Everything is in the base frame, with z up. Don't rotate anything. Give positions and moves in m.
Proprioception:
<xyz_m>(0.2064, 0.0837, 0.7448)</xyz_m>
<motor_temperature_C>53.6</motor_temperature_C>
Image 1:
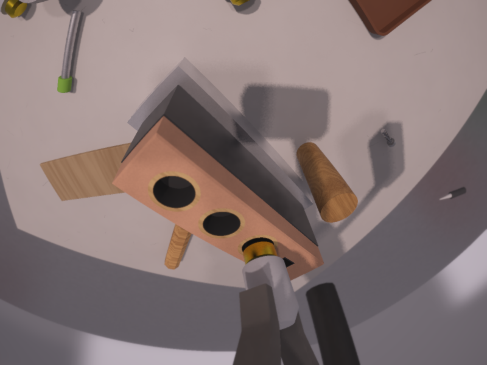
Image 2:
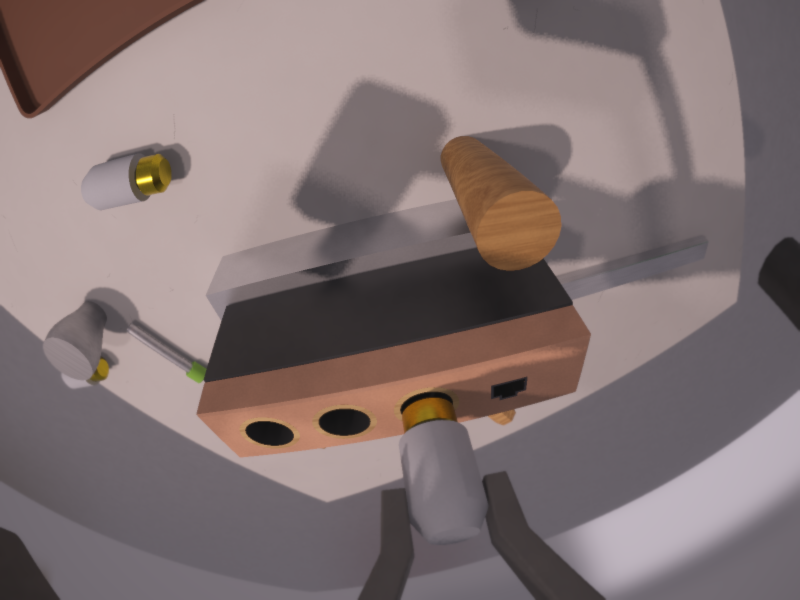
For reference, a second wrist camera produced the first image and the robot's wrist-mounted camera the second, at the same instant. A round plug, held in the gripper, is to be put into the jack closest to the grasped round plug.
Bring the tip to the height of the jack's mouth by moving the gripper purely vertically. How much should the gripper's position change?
(0.0000, 0.0000, -0.0006)
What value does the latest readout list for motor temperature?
53.6 C
